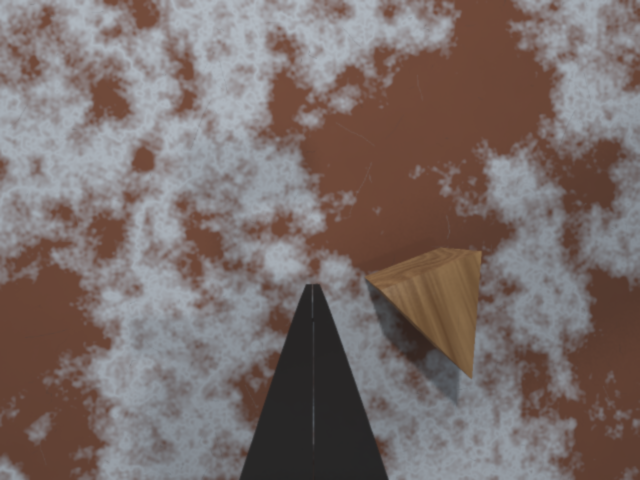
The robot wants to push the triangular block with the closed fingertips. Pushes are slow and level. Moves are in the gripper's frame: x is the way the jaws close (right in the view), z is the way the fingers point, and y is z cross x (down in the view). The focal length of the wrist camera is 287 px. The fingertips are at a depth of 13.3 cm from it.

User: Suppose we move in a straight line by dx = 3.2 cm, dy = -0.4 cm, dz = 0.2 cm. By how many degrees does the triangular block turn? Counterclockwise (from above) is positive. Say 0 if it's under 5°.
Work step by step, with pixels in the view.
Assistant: The push goes from (312, 288) to (382, 277).
In the view, it goes mostly right.
The center of mass is at (426, 297). Projected to the push's height, it's at (421, 294).
The push's line passes above the center of mass.
Pushing right, above the center of mass, turns it clockwise.
Answer: -16
